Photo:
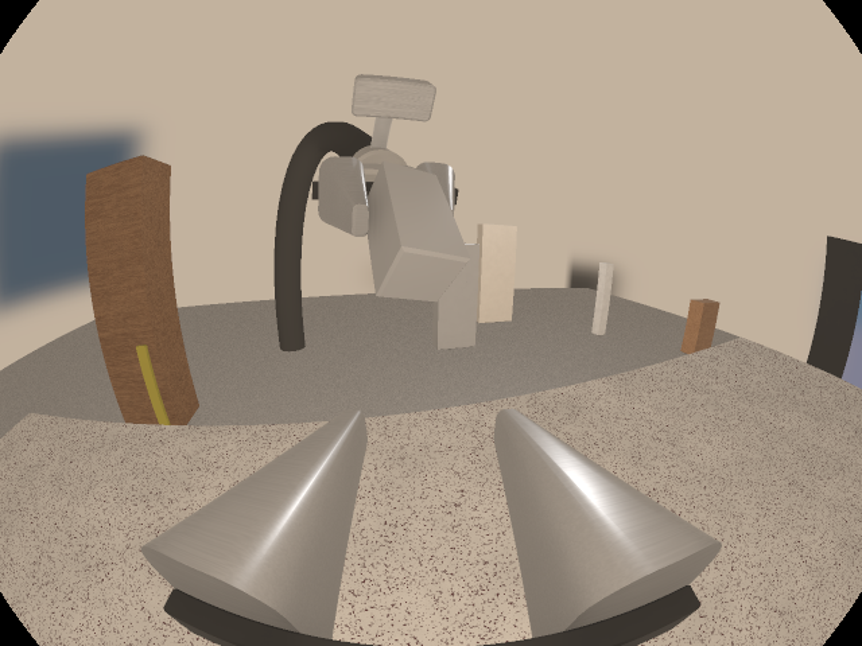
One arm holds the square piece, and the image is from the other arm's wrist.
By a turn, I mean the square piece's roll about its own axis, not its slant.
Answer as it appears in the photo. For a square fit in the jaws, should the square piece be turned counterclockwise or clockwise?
counterclockwise
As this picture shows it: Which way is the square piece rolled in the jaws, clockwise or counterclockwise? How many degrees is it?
13° clockwise
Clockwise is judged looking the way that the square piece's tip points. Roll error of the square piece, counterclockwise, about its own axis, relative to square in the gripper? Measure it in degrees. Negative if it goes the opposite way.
13
